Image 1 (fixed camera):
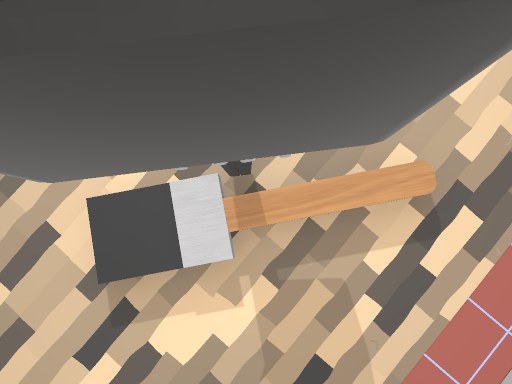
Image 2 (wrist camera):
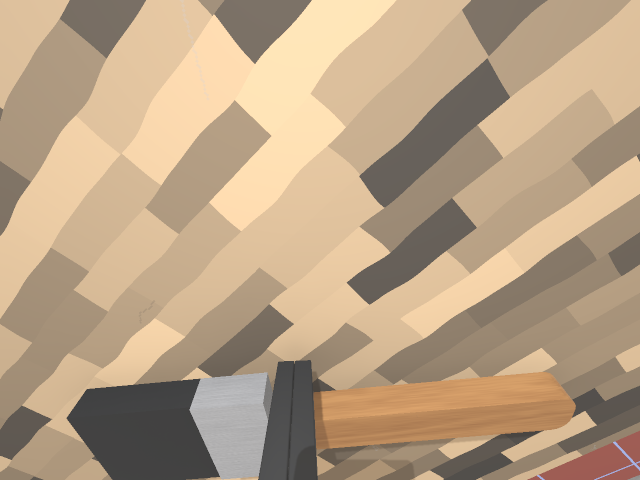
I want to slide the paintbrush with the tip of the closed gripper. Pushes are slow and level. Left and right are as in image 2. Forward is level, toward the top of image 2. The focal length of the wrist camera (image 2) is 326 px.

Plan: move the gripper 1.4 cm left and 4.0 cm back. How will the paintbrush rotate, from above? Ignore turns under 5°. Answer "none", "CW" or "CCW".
none
